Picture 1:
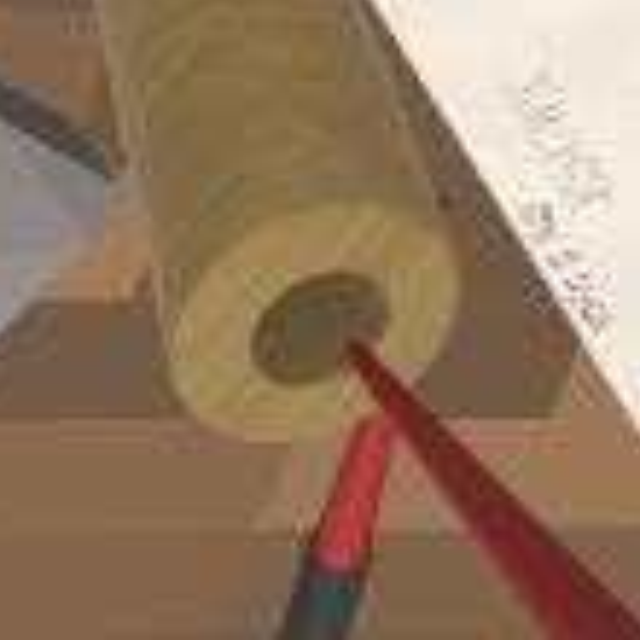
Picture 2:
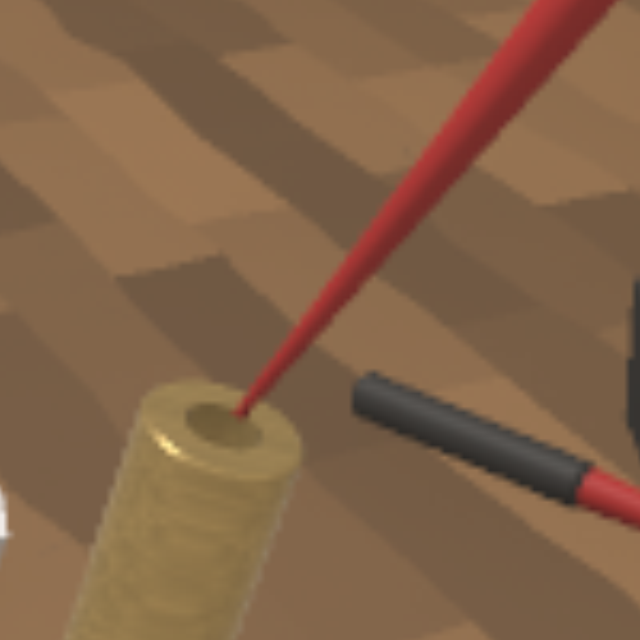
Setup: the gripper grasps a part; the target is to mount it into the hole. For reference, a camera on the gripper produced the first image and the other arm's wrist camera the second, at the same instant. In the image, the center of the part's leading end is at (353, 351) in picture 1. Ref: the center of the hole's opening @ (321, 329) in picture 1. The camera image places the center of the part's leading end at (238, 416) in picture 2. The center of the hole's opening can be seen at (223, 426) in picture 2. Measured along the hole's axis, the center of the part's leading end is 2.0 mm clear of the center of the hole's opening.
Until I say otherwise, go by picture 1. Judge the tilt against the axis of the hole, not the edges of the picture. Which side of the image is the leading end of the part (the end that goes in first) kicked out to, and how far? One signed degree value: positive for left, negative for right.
14°
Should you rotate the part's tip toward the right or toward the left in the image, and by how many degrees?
Toward the right, 14°
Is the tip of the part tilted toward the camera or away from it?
away
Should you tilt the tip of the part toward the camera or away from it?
toward
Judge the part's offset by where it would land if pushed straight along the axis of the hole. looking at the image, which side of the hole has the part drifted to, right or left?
right
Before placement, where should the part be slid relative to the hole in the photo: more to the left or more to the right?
It should be slid more to the left.
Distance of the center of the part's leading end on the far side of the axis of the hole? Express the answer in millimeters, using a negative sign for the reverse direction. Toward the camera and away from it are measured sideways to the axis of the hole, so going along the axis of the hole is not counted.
0.3
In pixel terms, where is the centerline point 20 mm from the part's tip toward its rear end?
(539, 570)
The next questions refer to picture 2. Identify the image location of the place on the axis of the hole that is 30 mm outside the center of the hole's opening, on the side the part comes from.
(327, 133)
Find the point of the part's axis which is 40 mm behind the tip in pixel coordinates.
(514, 75)
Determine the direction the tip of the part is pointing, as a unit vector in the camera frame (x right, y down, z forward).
[-0.57, 0.72, 0.39]
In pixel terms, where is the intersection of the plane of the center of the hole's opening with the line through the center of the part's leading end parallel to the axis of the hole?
(231, 434)
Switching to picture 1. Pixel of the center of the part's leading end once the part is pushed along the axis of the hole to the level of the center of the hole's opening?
(345, 323)
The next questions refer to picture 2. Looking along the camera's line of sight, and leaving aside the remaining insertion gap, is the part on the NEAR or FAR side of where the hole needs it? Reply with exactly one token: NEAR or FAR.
NEAR
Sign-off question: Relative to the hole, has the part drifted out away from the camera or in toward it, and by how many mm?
In toward the camera, 0.9 mm
